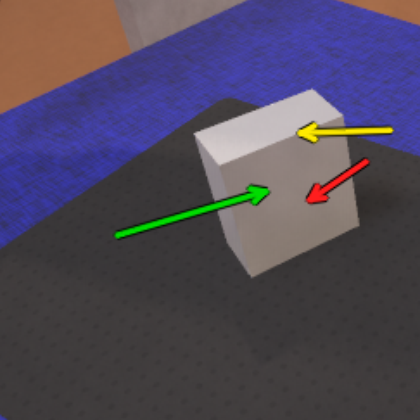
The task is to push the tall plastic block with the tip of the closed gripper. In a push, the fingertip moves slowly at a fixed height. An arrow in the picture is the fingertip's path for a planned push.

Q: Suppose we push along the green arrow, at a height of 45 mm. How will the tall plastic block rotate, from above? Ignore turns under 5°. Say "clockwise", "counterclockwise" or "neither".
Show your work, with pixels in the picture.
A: The push goes from (117, 235) to (265, 191).
In the picture, it goes mostly right.
The center of mass is at (282, 182). Projected to the push's height, it's at (278, 165).
The push's line passes below the center of mass.
Pushing right, below the center of mass, turns it counterclockwise.
Answer: counterclockwise
